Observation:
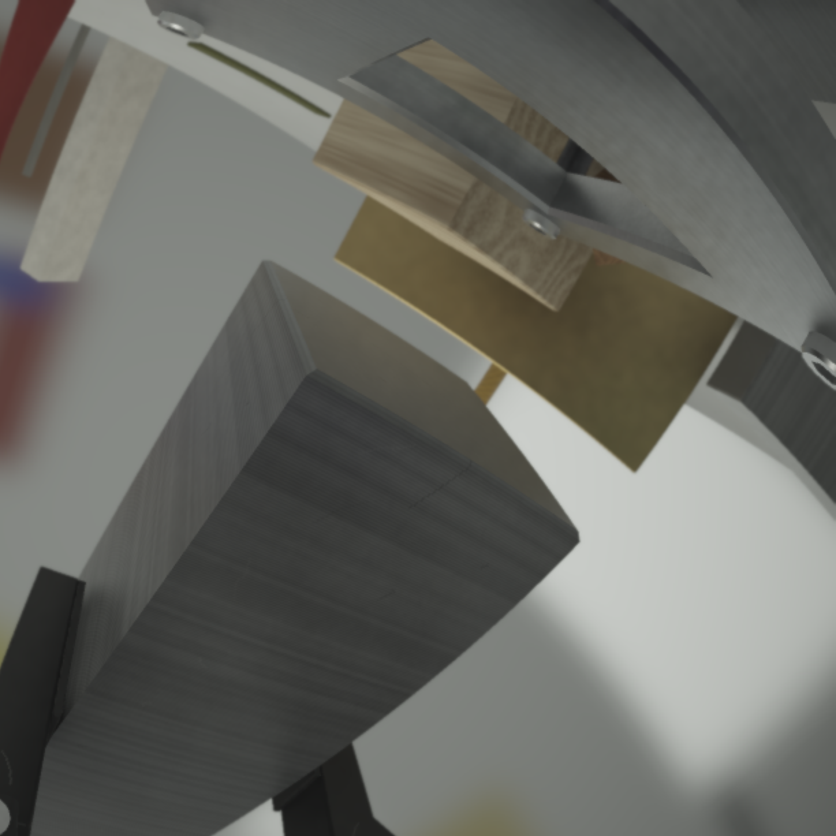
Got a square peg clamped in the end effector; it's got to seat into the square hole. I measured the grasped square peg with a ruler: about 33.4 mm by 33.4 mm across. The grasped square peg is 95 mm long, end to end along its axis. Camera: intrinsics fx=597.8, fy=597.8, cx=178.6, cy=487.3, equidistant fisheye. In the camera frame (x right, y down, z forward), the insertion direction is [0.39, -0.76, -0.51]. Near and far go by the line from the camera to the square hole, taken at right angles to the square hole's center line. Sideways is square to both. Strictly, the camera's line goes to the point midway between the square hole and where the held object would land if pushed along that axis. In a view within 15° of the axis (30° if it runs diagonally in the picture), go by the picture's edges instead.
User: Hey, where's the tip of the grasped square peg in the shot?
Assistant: (417, 376)

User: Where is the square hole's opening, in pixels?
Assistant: (510, 151)

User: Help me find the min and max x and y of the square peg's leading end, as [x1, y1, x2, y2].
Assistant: [270, 259, 578, 531]

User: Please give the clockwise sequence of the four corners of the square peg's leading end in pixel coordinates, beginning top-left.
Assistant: (270, 259), (466, 381), (578, 531), (316, 368)

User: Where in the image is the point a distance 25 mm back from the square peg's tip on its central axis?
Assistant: (288, 541)

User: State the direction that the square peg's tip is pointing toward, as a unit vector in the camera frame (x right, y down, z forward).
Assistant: [0.46, -0.72, -0.53]

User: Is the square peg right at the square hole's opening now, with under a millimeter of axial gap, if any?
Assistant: no

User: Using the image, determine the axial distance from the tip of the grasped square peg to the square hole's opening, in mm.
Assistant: 27 mm

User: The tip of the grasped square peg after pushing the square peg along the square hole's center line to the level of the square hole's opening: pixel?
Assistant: (544, 155)

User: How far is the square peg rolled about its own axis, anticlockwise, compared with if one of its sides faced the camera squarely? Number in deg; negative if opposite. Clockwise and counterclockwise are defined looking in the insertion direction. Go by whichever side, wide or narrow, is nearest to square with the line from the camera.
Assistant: -30

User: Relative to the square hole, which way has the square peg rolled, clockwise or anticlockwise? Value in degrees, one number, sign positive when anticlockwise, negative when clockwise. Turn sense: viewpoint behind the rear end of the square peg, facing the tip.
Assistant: -2

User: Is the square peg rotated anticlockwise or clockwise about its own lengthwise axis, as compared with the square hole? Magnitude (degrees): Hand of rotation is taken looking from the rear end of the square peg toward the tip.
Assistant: clockwise, 2 degrees

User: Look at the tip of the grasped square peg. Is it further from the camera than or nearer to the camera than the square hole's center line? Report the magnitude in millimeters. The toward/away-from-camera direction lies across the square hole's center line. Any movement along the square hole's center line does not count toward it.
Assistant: nearer, 7 mm

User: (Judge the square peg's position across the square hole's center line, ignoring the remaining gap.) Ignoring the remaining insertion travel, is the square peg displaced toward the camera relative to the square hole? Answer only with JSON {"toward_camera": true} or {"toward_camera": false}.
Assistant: {"toward_camera": true}

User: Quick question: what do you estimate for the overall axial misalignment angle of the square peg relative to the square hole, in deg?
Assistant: 4 degrees
